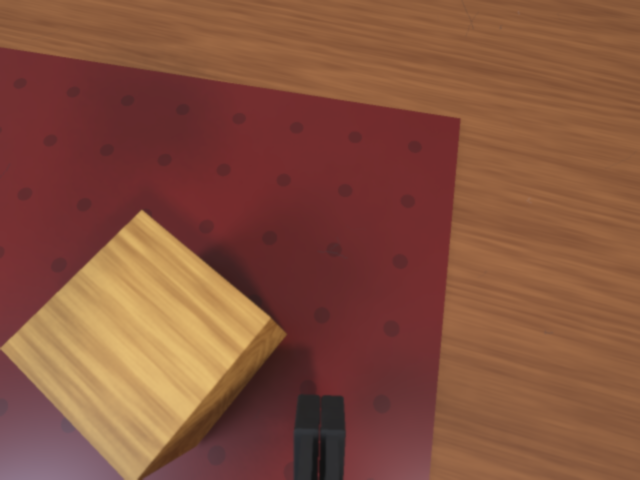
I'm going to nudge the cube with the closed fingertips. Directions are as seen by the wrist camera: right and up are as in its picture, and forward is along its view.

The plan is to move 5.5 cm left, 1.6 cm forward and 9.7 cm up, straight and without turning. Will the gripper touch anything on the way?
Yes.

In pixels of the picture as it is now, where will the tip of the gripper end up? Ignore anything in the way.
(177, 153)

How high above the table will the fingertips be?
4.0 cm
